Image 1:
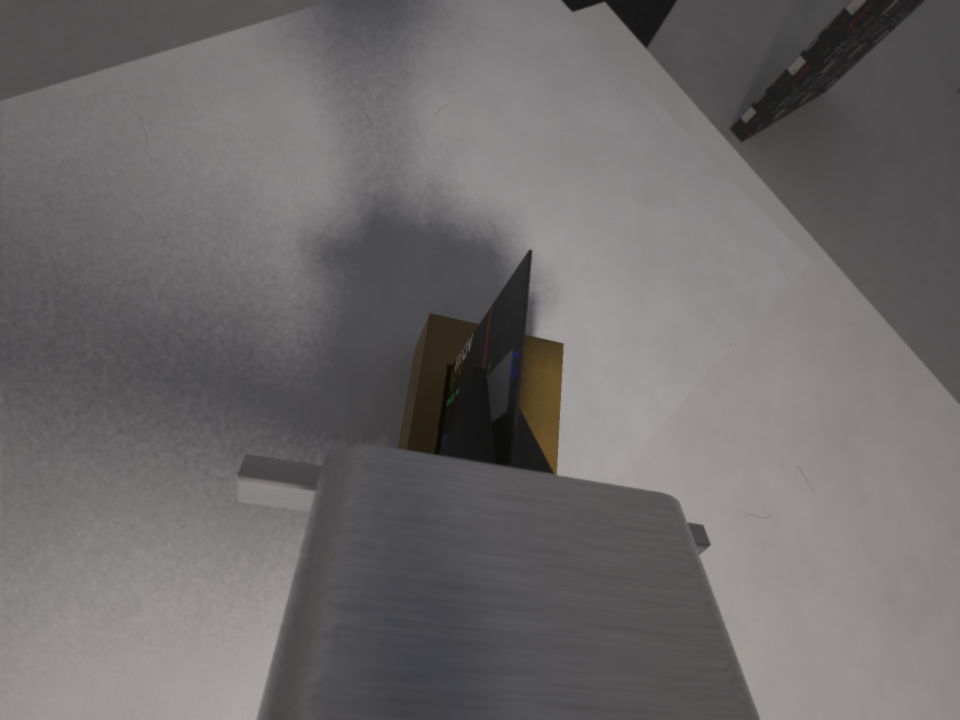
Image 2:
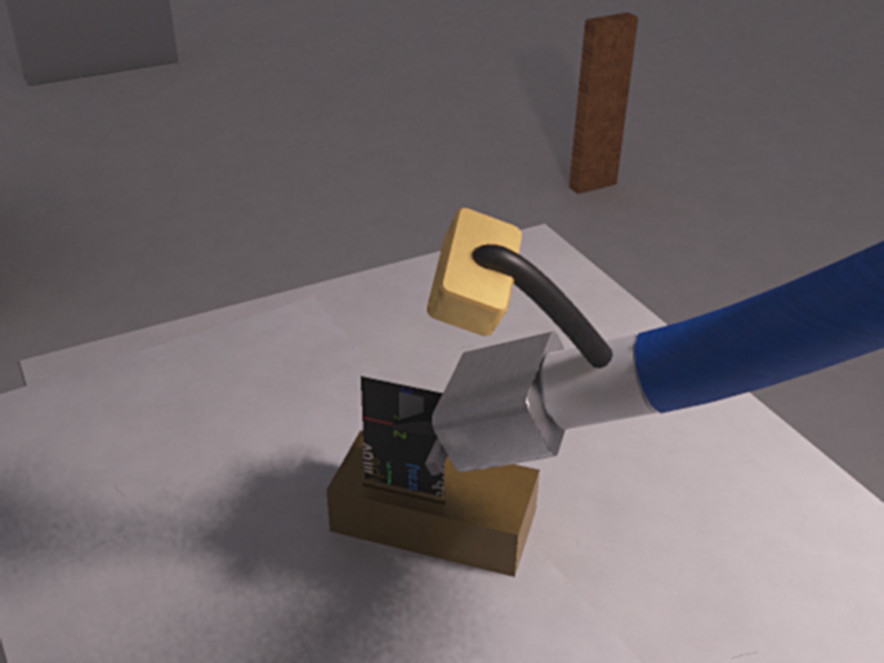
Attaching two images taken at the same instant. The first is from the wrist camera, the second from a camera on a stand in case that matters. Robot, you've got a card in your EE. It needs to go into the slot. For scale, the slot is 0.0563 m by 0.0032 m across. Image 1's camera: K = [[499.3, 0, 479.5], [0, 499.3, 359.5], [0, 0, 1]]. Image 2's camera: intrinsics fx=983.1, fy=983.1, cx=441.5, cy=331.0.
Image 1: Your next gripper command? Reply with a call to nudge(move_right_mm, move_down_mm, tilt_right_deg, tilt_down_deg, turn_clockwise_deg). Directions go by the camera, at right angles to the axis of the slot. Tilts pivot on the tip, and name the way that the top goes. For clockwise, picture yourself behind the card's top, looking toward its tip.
nudge(0.1, -0.4, 0, 0, 0)
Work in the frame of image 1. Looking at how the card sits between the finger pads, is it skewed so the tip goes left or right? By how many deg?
0°
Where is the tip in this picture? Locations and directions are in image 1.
(444, 429)
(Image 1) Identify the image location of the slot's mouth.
(442, 431)
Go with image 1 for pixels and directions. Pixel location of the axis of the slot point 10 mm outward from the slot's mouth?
(447, 425)
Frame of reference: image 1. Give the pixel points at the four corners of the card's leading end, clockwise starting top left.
(452, 367), (454, 367), (435, 498), (433, 497)
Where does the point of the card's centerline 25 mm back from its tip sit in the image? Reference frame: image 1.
(459, 413)
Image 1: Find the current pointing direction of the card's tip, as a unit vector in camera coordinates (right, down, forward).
[-0.27, 0.34, 0.90]
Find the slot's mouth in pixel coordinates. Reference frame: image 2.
(403, 493)
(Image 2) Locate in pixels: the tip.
(404, 487)
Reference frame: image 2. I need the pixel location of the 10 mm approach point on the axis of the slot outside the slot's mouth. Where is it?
(403, 482)
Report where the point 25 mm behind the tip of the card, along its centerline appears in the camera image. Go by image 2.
(403, 459)
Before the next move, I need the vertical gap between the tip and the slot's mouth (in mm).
5.1
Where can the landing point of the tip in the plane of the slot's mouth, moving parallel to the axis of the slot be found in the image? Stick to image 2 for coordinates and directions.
(404, 493)
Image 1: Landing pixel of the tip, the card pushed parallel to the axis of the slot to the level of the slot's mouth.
(441, 432)
